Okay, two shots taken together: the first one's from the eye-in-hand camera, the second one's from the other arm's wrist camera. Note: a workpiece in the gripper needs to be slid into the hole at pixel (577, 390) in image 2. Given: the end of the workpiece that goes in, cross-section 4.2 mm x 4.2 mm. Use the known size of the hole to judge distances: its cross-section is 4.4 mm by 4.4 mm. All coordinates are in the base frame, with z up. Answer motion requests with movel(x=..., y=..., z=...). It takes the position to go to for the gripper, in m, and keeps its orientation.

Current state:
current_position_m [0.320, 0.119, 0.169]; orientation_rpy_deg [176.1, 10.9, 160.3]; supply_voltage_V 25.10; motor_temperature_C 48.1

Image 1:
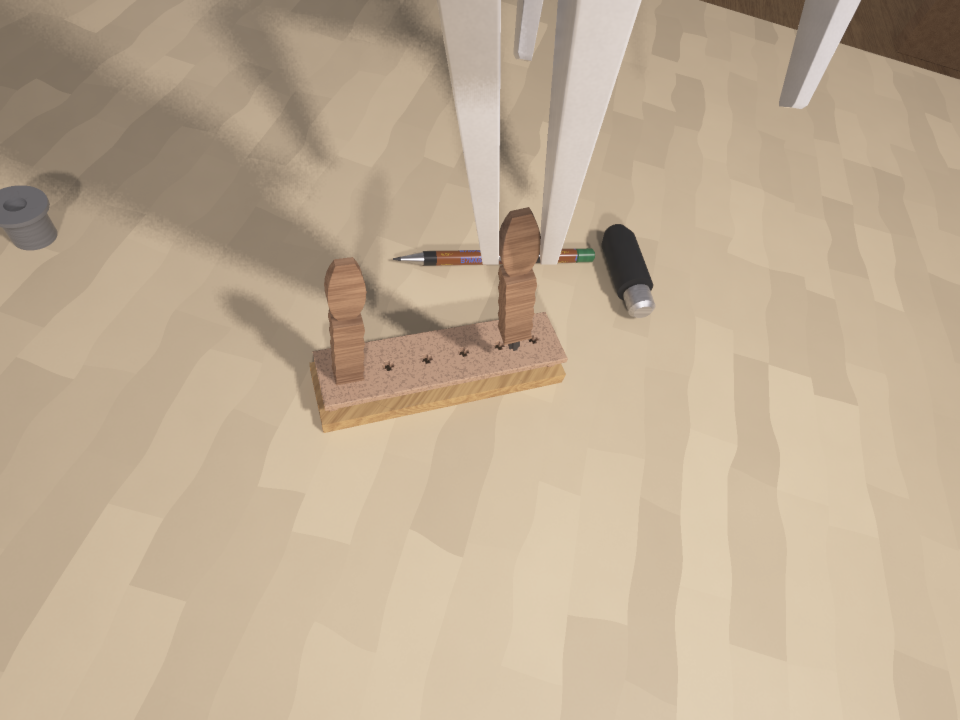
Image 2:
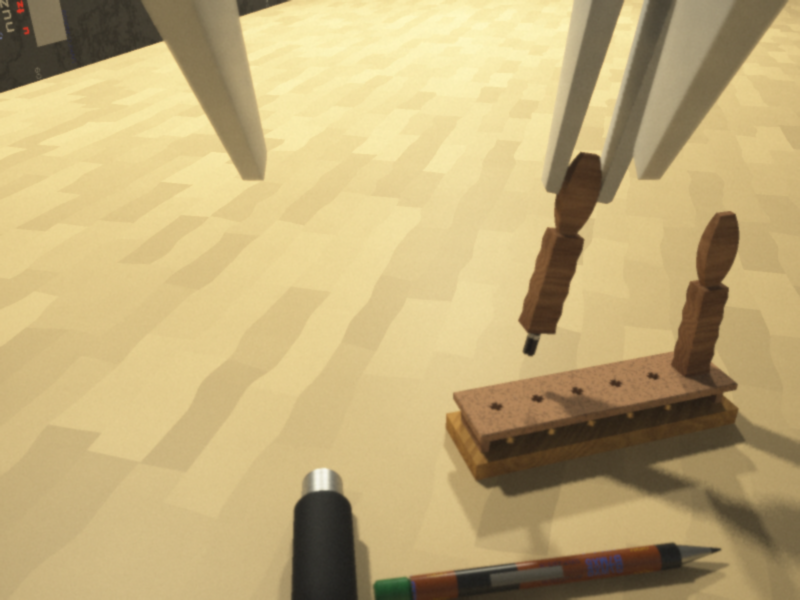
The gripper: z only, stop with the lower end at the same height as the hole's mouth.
movel(x=0.320, y=0.119, z=0.156)

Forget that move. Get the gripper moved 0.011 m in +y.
movel(x=0.320, y=0.130, z=0.169)

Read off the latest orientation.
[176.1, 10.9, 160.3]
